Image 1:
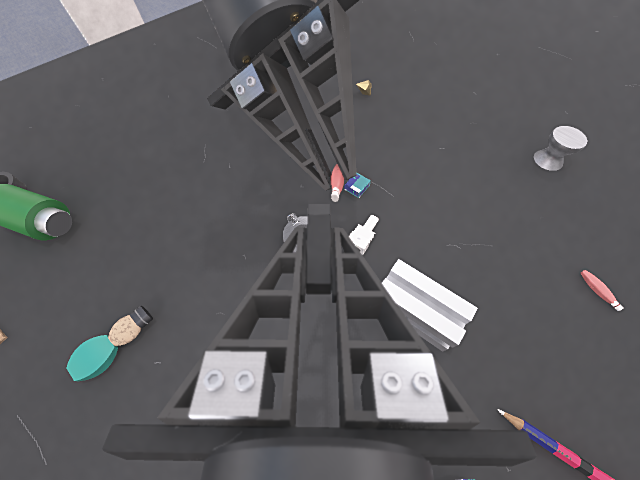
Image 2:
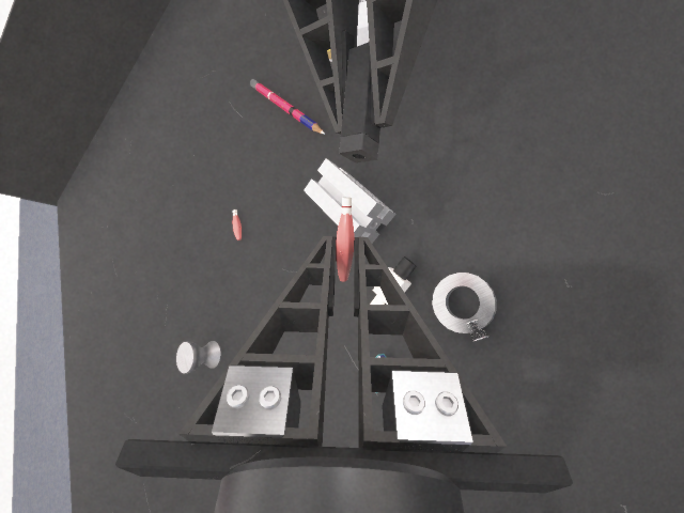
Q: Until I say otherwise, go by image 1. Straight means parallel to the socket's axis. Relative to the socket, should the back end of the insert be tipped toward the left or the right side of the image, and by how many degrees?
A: Toward the left side, 6 degrees

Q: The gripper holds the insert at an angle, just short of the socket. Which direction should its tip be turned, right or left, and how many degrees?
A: Right, 6 degrees

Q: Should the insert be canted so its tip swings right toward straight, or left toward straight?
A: Right

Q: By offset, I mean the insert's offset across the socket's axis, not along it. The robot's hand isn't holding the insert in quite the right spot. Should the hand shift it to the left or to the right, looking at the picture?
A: It should shift it to the left.

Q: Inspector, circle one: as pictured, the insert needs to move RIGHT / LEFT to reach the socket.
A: Left

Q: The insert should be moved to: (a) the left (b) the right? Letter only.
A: a

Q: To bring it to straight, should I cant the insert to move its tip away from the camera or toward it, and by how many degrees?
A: Tip away from the camera, 16°

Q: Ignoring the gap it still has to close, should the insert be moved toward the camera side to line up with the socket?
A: Yes
